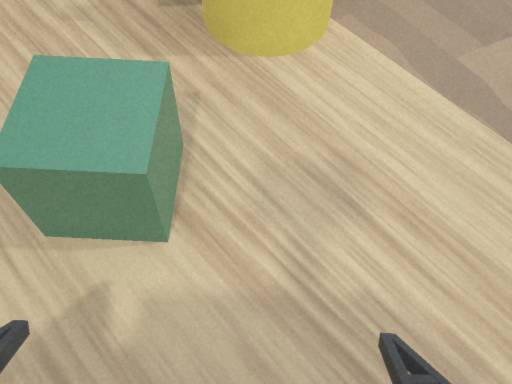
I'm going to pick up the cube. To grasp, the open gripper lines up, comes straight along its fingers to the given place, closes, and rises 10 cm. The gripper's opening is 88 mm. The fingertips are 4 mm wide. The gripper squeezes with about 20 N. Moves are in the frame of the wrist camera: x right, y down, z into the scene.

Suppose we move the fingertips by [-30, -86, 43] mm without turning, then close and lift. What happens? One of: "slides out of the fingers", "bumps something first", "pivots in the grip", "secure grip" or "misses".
misses

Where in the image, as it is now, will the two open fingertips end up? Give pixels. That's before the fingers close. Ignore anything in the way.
[3, 40] and [258, 50]

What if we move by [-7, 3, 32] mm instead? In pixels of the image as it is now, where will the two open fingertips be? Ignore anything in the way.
[55, 307] and [329, 317]
